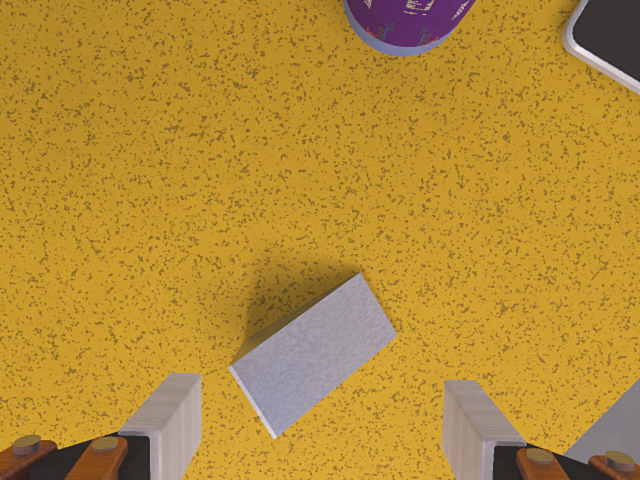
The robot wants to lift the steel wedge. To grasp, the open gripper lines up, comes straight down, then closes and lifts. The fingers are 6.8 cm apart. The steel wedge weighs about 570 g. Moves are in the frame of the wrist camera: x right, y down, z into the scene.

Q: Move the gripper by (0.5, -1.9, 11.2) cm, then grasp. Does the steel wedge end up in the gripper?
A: No

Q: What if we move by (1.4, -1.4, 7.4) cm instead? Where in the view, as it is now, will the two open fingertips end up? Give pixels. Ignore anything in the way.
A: (277, 316) and (429, 319)

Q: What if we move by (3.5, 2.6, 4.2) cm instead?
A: (324, 434) and (505, 439)

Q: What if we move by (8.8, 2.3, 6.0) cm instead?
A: (450, 408) and (614, 412)
